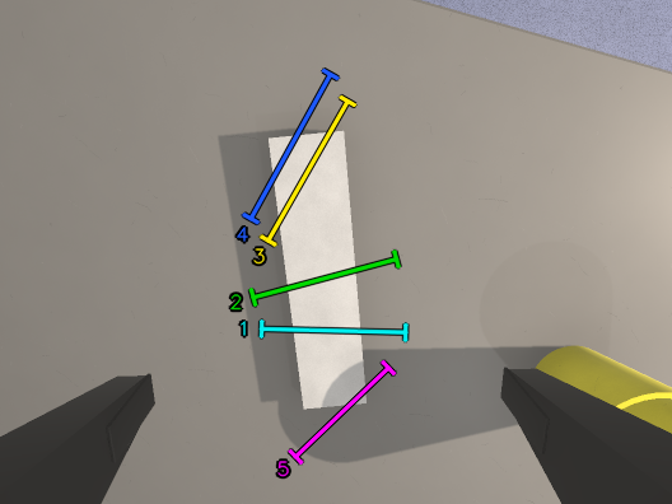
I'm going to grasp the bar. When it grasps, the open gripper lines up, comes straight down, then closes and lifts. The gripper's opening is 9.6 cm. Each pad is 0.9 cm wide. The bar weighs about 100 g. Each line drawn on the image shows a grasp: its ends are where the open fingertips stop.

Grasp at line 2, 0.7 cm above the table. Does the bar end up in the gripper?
Yes.
